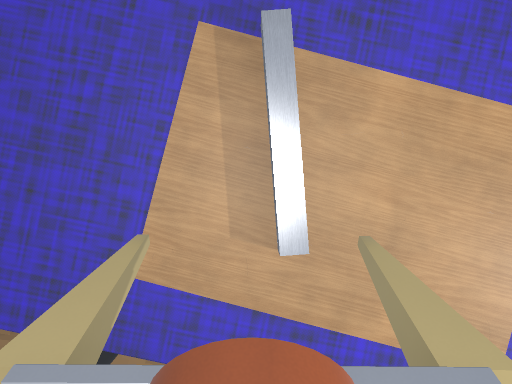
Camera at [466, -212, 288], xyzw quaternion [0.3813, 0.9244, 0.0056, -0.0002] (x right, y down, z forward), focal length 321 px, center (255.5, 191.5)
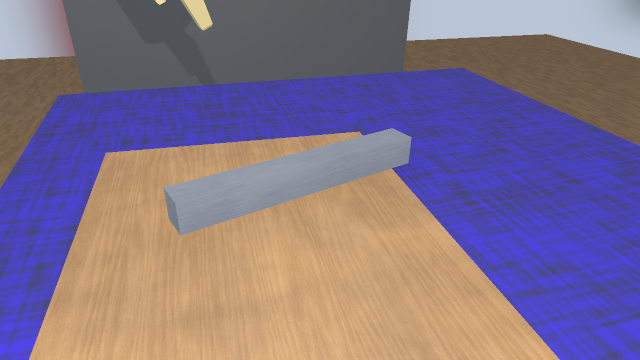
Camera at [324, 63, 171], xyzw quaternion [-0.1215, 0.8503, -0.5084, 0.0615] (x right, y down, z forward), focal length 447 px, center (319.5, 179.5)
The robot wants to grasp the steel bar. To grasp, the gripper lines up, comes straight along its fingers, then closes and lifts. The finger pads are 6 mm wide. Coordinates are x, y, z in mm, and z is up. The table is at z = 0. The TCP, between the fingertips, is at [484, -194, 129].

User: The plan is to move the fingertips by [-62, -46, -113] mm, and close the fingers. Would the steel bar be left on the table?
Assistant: No.
